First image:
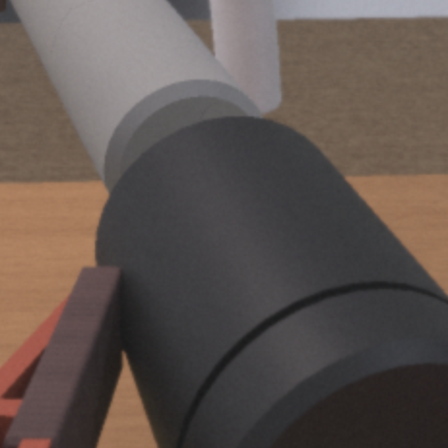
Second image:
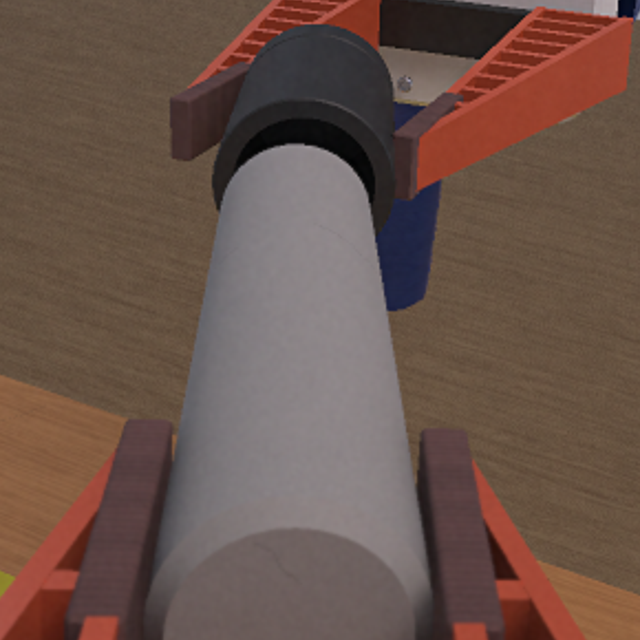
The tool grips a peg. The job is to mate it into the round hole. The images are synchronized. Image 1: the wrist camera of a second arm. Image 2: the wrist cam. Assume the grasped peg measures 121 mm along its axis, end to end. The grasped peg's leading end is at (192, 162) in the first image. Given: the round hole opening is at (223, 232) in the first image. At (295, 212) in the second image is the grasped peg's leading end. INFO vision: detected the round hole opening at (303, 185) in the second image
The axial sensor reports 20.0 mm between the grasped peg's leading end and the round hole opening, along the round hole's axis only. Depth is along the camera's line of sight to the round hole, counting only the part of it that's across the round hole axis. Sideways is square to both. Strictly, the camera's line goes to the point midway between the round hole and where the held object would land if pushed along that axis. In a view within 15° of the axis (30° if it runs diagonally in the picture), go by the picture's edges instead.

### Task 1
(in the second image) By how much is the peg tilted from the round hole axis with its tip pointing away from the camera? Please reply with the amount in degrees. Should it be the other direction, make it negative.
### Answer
4
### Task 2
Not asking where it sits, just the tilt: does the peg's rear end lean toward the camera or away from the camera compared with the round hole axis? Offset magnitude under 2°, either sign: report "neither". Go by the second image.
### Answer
toward
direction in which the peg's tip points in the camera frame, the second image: [-0.09, -0.24, 0.97]
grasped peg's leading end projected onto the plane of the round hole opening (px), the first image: (225, 217)
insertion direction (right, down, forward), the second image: [-0.02, -0.30, 0.95]
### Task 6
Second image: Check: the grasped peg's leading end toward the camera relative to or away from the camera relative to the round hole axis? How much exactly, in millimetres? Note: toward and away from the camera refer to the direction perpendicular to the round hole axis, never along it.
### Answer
toward, 2.4 mm
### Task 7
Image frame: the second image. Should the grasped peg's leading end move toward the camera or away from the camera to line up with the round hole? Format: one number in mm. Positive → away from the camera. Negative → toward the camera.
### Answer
2.4
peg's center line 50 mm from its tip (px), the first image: (115, 48)
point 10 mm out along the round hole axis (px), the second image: (300, 204)
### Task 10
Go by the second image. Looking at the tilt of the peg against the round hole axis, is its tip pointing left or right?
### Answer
left
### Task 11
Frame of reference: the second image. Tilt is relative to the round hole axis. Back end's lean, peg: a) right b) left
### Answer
a
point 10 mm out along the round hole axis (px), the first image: (206, 203)
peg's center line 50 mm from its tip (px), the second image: (294, 324)
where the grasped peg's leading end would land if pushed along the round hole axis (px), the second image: (302, 174)
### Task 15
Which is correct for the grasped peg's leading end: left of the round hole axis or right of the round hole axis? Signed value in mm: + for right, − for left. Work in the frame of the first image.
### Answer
1.4
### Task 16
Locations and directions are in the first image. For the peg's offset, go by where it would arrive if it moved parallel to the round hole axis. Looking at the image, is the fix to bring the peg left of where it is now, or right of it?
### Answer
The fix is to bring it left.
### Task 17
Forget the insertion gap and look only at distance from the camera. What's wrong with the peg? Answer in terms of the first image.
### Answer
Too close to the camera.
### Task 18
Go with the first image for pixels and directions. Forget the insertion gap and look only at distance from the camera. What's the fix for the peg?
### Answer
Move it away from the camera.
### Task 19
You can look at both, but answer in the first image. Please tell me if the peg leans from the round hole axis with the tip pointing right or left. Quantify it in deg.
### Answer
right, 1°
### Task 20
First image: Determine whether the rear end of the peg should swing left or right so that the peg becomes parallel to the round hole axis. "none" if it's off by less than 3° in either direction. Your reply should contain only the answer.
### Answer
none
